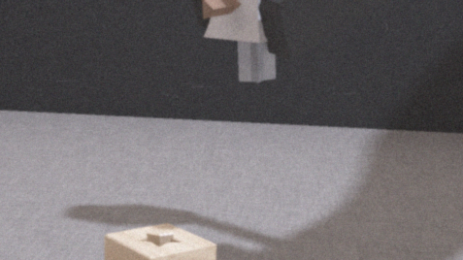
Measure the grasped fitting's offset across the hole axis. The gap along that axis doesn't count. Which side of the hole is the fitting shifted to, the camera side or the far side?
The far side, 20 mm.
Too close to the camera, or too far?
Too far.
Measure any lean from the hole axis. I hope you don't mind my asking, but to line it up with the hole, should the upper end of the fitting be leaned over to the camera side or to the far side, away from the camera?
Far side
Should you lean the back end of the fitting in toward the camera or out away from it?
away
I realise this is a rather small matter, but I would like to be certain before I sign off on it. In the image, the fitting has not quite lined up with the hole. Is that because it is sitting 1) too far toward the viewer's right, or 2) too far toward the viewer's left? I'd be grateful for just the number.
1
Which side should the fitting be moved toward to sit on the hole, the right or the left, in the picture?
left
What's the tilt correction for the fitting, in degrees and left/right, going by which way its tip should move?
6° left
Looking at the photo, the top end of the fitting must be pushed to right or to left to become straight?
right
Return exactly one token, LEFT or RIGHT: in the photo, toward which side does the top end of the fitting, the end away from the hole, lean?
LEFT
